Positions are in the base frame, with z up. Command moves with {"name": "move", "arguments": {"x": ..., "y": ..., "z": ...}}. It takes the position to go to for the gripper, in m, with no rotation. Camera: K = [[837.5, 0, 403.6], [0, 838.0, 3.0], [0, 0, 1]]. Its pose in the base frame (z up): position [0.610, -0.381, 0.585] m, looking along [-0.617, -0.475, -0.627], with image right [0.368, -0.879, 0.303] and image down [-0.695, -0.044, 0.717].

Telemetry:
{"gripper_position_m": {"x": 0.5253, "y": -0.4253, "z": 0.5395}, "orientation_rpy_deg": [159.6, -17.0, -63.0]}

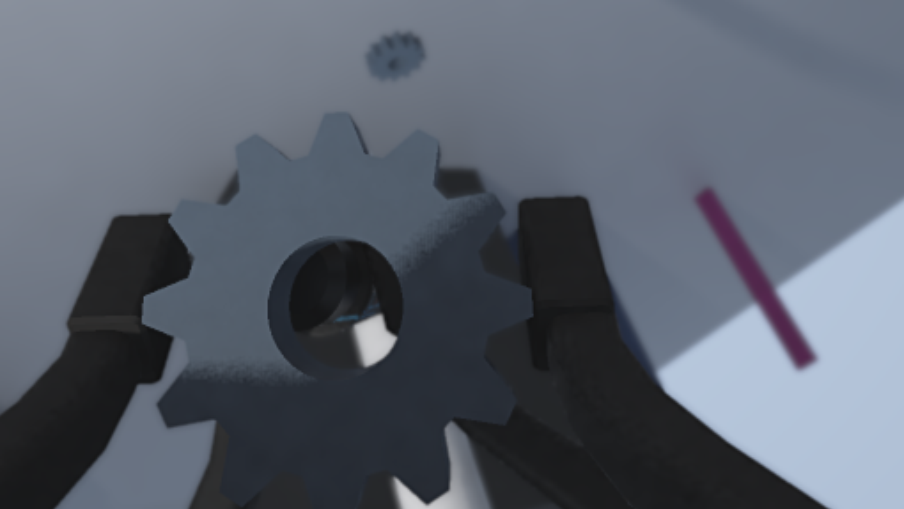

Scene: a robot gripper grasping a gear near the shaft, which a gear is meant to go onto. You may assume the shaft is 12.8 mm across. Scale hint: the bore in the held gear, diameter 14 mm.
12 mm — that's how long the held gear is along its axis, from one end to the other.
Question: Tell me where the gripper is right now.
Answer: {"x": 0.5253, "y": -0.4253, "z": 0.5395}
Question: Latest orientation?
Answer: [159.6, -17.0, -63.0]
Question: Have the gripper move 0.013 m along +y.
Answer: {"name": "move", "arguments": {"x": 0.5253, "y": -0.4123, "z": 0.5395}}
